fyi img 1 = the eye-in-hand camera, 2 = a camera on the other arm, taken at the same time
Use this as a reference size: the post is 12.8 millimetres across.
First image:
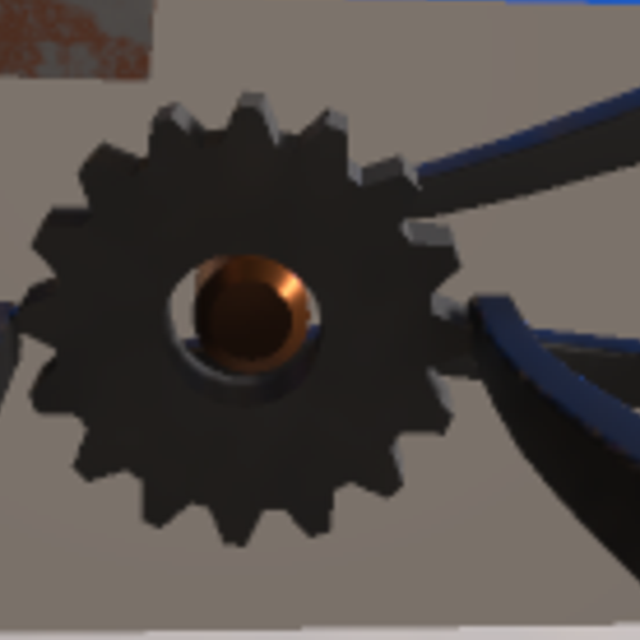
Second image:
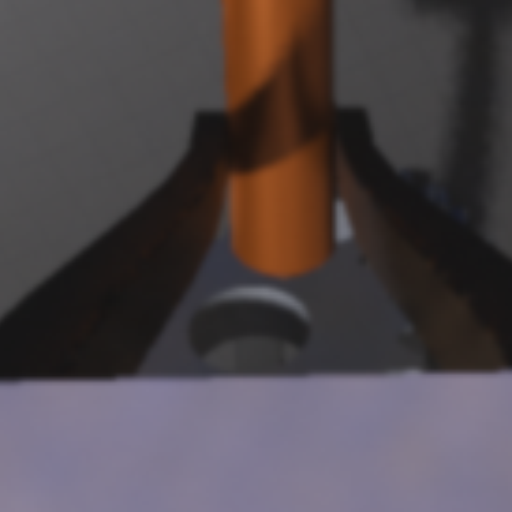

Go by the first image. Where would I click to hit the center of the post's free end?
(251, 320)

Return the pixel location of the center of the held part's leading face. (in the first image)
(246, 306)

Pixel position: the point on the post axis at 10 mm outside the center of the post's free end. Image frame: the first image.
(252, 347)

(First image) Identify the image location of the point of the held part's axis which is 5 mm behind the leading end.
(244, 320)

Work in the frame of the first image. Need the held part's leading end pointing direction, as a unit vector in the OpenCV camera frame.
[0.06, -0.17, 0.98]

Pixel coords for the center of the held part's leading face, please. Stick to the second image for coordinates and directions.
(249, 328)

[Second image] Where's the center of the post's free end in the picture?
(284, 255)

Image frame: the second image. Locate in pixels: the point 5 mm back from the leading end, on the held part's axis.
(251, 358)

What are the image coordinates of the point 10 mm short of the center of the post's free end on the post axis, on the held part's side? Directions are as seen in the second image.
(286, 321)

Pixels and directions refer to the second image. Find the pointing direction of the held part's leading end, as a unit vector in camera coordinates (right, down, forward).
[-0.07, -0.90, -0.44]

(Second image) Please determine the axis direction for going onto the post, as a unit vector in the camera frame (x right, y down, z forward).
[-0.03, -0.92, -0.39]

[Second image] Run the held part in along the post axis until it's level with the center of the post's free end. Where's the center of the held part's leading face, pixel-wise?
(246, 253)

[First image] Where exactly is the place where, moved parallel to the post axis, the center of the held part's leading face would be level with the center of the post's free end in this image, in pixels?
(246, 278)

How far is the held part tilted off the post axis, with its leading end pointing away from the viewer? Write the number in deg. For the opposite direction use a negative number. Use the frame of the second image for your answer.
-3

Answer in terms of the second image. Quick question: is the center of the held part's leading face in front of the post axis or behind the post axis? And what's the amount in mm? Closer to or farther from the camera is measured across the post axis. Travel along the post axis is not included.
behind, 0.6 mm

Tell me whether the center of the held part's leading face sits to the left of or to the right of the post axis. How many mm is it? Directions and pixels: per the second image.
left, 4.7 mm

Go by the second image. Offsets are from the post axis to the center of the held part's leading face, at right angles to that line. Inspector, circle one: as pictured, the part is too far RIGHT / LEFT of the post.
Left

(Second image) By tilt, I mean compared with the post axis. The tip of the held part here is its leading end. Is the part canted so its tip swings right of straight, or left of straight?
Left

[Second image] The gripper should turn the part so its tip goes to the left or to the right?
So the tip goes to the right.

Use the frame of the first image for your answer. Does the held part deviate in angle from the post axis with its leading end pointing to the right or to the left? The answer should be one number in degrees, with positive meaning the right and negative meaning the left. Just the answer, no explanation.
3

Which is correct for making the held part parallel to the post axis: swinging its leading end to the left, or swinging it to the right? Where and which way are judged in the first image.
left
